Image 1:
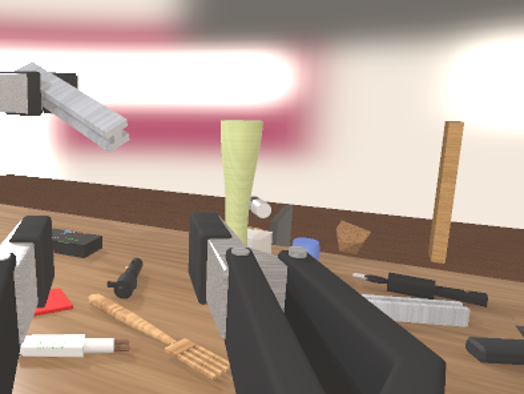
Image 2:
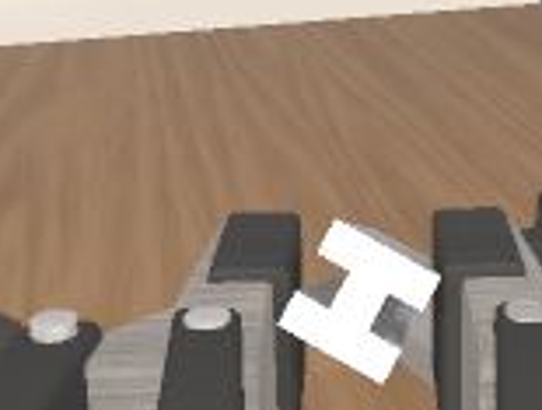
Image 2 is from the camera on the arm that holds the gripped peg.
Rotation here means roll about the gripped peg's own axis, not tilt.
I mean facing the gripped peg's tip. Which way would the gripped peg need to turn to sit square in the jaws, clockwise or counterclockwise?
Clockwise
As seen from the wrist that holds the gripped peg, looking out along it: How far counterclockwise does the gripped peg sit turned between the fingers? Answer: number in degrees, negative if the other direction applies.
-30
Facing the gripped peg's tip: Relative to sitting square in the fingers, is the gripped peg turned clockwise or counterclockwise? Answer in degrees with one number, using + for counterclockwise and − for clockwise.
30
